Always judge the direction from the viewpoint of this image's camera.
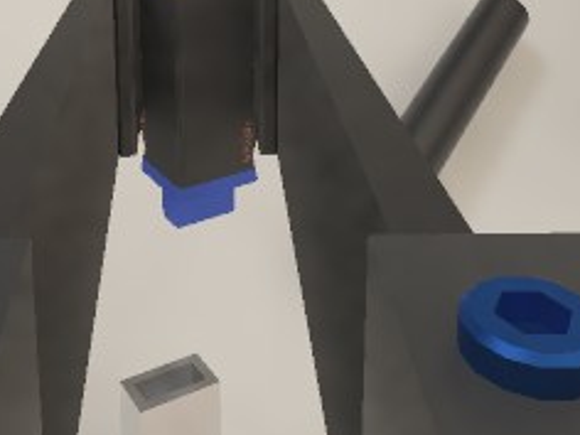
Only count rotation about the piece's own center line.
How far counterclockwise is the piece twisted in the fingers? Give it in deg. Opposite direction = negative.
30
